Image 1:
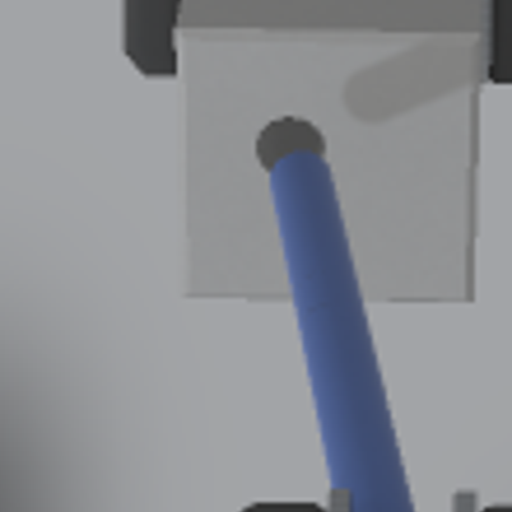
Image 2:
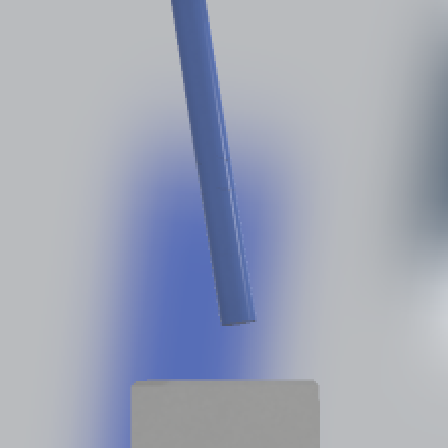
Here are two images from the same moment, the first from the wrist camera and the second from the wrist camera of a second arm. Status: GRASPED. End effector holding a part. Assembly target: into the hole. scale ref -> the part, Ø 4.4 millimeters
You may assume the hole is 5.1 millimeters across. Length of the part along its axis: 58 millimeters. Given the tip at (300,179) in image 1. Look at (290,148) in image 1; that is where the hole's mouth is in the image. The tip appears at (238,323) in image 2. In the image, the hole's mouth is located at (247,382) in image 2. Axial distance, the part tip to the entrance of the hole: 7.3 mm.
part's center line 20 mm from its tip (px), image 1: (334,328)
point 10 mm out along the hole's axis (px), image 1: (283,216)
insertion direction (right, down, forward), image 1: [-0.02, -0.41, 0.91]
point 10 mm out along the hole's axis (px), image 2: (247,302)
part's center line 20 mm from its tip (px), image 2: (214,166)
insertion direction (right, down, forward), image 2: [0.01, 0.99, -0.11]
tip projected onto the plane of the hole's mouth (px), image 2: (238,382)
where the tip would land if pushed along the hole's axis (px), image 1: (305,130)
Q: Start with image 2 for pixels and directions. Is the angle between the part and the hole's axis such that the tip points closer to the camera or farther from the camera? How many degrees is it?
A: 0 deg
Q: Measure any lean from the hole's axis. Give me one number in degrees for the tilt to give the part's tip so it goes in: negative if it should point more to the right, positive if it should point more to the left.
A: +9°
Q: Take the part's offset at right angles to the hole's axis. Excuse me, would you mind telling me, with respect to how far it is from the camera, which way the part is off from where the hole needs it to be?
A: Too near the camera
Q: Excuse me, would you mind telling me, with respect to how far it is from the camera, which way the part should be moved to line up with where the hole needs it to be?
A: Farther from the camera
